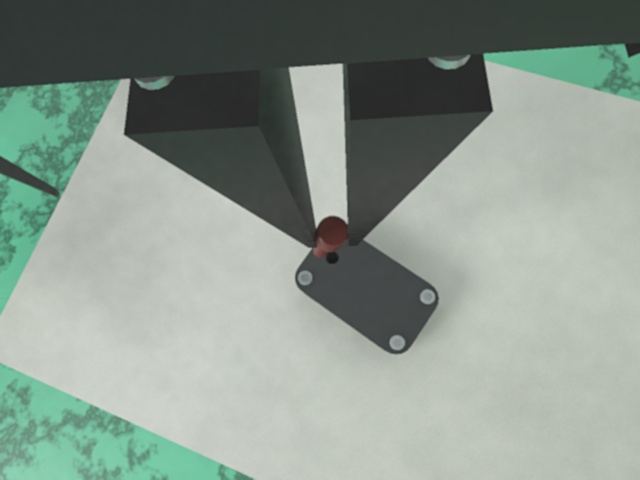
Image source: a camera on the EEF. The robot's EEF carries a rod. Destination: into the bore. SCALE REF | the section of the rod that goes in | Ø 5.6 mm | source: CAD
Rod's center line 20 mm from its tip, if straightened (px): [315, 239]
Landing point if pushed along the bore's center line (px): [323, 258]

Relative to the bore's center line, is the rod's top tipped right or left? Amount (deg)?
12° right

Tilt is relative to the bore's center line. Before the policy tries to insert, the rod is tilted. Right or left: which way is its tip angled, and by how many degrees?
Left, 12 degrees
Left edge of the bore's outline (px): [325, 257]
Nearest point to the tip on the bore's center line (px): [329, 249]
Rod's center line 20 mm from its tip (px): [327, 240]
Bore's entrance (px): [332, 257]

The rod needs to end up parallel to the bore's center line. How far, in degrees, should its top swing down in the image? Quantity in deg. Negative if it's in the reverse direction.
-1
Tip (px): [320, 250]
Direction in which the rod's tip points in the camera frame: [-0.13, 0.21, 0.97]

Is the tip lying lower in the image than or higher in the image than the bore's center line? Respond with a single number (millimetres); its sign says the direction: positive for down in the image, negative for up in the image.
0
